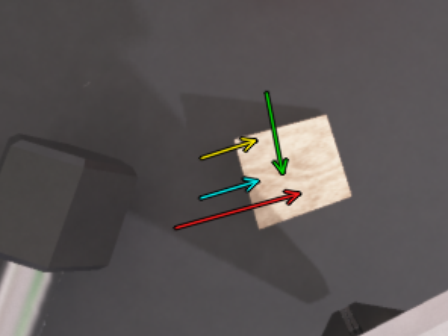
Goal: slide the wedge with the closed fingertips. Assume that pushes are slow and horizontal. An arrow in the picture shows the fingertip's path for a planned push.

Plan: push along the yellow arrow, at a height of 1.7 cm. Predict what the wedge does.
It slides, and turns clockwise by about 25° (seen from above).

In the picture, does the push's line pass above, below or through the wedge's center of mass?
Above it

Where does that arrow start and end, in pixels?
From (201, 158) to (254, 140)
